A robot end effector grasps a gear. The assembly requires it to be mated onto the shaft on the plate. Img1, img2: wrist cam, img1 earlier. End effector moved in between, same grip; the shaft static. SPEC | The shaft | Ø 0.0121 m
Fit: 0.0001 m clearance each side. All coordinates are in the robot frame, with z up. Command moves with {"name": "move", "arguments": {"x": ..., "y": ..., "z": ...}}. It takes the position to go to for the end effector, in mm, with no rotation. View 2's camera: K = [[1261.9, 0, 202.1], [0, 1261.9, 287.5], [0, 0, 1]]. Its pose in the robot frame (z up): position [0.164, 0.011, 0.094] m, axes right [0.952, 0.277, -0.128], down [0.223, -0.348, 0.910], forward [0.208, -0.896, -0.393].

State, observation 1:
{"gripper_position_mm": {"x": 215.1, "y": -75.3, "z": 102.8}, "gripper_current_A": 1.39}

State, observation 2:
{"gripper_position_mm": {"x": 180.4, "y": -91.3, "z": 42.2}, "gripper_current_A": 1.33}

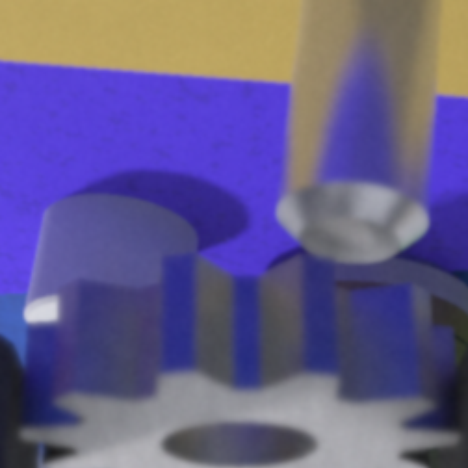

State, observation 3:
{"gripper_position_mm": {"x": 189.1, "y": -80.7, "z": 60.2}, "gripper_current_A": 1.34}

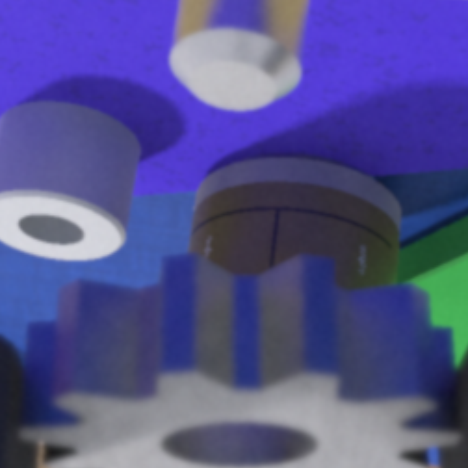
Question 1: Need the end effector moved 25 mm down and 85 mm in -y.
{"name": "move", "arguments": {"x": 189.1, "y": -165.7, "z": 35.2}}
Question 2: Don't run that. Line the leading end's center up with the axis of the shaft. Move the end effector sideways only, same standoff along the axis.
{"name": "move", "arguments": {"x": 186.6, "y": -84.6, "z": 60.2}}
